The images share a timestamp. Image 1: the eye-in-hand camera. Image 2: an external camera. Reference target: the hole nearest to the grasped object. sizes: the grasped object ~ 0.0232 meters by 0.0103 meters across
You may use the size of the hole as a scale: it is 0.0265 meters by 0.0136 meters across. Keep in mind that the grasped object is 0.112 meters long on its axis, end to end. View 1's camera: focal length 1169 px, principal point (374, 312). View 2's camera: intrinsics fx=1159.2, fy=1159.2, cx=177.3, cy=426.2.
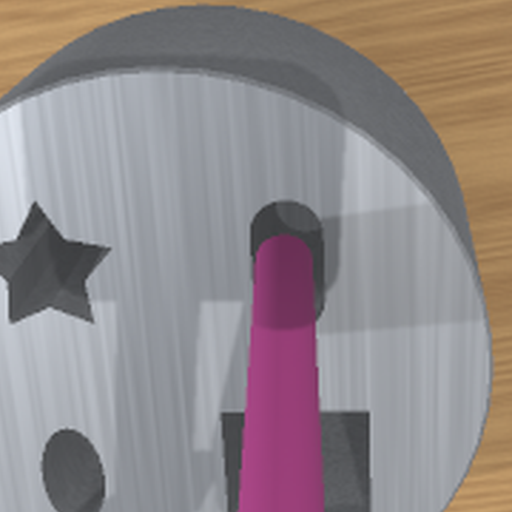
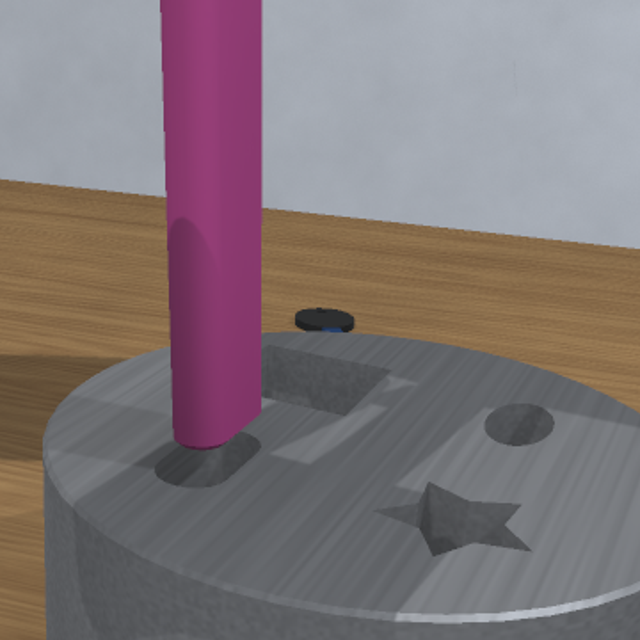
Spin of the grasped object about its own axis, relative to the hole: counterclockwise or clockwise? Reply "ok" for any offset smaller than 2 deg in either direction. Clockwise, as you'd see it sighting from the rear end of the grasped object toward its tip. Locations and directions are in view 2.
ok

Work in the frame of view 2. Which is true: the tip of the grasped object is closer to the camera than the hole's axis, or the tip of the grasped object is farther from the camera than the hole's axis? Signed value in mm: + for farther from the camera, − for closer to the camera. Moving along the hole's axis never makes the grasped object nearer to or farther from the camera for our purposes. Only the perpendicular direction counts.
3

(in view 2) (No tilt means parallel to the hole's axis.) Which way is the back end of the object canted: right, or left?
It's canted left.

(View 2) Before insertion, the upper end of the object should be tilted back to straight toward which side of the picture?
Right

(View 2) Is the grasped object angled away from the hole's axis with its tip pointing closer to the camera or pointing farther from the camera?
closer

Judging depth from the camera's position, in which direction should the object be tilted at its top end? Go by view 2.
Toward the camera's position

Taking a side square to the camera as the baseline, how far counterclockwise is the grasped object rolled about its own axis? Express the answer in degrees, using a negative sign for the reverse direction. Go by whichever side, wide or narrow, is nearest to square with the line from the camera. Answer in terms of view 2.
-26
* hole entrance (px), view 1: (288, 267)
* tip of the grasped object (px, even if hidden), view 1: (285, 291)
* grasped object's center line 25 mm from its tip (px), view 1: (285, 352)
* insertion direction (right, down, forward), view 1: [0.00, -0.42, 0.91]
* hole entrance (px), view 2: (208, 456)
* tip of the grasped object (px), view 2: (218, 428)
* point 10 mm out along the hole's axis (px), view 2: (211, 406)
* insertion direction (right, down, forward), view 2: [-0.03, 0.91, 0.41]
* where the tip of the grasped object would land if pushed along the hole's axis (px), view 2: (217, 451)
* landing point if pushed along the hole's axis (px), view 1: (287, 281)
